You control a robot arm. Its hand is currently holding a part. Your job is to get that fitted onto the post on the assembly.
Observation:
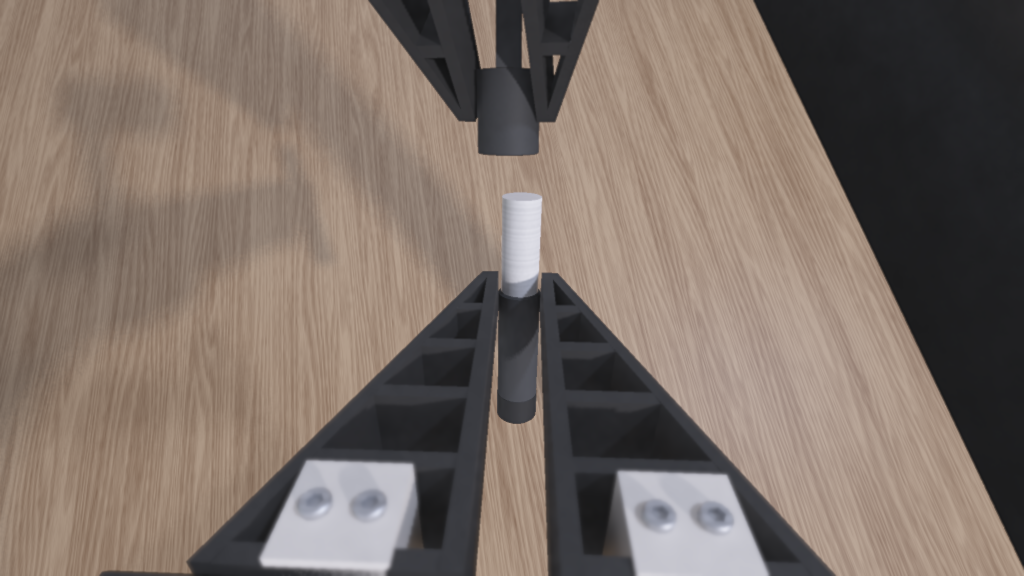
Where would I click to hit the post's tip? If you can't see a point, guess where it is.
(522, 196)
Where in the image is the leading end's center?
(508, 153)
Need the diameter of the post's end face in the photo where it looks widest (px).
40
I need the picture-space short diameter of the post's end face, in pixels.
9
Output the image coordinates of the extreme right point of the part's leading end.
(538, 153)
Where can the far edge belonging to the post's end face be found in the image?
(521, 192)
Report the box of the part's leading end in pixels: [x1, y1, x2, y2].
[478, 151, 538, 156]
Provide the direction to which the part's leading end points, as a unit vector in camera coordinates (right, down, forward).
[0.00, 0.94, 0.34]
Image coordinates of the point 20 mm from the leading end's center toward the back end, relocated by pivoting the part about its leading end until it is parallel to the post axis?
(509, 75)
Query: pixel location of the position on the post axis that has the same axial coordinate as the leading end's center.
(523, 154)
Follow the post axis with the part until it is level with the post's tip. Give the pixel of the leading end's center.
(507, 195)
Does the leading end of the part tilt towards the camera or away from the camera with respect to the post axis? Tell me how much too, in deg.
3° towards
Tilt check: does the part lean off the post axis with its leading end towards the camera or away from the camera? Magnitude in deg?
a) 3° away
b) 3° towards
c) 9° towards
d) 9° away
b
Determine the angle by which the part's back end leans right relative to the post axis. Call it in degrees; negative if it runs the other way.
-1
